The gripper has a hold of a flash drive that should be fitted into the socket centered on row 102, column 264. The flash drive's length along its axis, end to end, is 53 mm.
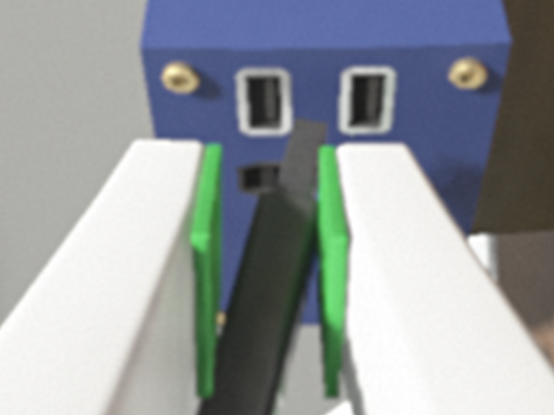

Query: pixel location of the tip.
(310, 140)

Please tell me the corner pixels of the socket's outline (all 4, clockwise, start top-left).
(244, 74), (281, 74), (282, 129), (248, 129)

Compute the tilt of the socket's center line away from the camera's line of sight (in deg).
50°

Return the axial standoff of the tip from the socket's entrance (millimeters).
9.6 mm

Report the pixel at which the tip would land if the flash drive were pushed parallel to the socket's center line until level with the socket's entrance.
(309, 89)

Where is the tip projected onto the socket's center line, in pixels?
(263, 154)

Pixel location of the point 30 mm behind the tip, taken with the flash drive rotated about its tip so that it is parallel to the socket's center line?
(313, 332)

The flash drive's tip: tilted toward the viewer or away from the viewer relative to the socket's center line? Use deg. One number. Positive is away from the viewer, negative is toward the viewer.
-8

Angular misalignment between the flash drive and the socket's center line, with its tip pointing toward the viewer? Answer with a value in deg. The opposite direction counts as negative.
8

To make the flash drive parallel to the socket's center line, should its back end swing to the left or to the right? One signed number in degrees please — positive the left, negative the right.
-12

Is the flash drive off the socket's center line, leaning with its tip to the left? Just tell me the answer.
No

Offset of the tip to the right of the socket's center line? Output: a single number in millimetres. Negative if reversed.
6.5

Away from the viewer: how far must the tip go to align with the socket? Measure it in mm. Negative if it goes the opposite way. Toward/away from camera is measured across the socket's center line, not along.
3.2

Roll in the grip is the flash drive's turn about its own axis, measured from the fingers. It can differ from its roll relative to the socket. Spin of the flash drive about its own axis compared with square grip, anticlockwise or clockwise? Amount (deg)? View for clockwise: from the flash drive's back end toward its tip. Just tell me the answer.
Anticlockwise, 1°

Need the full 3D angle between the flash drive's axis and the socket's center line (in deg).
15°
